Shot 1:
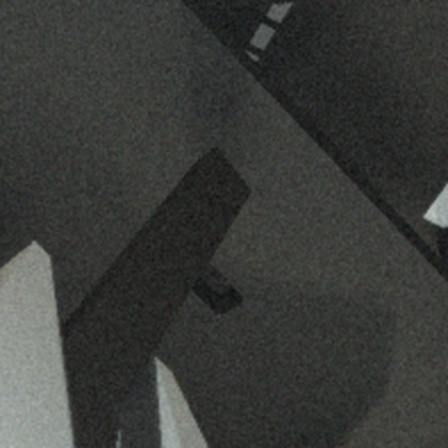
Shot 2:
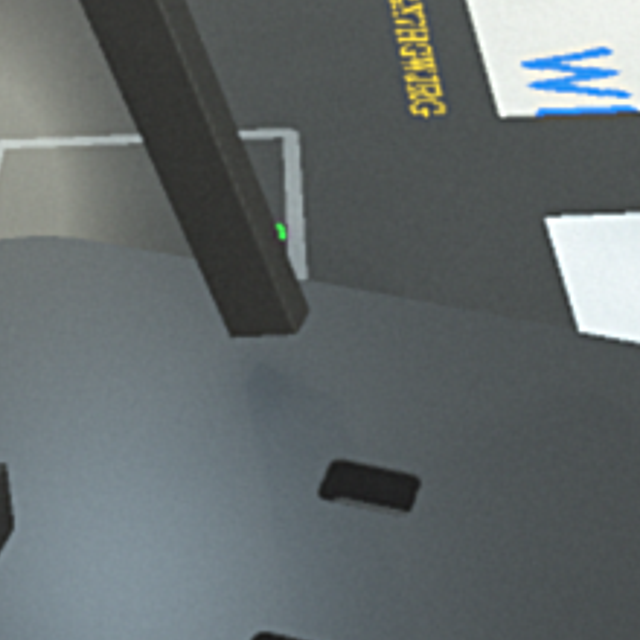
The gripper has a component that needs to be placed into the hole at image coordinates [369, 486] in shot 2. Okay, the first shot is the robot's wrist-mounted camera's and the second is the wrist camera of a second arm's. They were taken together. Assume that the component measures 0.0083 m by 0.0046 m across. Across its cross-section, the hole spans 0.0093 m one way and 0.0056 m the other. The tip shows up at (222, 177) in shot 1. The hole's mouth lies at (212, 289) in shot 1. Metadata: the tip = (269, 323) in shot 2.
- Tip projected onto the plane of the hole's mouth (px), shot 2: (271, 350)
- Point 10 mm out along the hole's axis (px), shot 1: (210, 331)
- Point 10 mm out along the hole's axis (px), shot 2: (369, 413)

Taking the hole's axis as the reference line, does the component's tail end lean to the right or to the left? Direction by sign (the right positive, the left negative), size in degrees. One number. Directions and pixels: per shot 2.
-16

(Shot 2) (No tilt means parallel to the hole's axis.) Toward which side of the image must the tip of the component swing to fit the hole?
Left

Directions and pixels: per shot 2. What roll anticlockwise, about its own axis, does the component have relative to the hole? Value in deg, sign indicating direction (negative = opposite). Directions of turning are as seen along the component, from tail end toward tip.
0
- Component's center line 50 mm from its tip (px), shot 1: (119, 323)
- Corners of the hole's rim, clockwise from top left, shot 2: (333, 457), (423, 476), (408, 517), (315, 497)
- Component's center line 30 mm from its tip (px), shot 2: (165, 77)

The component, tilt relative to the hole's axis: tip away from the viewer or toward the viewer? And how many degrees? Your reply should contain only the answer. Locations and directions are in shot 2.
Toward, 6 degrees

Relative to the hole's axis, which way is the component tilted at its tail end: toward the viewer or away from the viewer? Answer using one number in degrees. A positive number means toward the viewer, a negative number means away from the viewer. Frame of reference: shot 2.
-6

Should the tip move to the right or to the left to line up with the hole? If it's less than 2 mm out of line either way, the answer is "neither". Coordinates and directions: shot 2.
Right

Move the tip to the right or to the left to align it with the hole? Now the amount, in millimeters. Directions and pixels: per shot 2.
Right, 9.5 mm
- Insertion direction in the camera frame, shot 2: [-0.01, 0.78, 0.63]
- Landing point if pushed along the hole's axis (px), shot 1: (223, 163)

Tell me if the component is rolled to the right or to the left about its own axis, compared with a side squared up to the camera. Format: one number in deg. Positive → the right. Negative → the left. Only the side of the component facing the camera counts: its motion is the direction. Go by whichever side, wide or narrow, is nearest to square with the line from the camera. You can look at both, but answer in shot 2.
-34

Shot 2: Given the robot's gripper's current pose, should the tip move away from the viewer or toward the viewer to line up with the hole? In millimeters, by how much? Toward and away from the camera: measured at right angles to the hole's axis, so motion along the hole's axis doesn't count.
Toward, 20.8 mm

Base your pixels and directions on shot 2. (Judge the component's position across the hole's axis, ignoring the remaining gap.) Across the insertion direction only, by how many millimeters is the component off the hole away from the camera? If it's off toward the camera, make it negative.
+20.8 mm

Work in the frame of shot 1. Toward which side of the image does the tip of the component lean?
Right
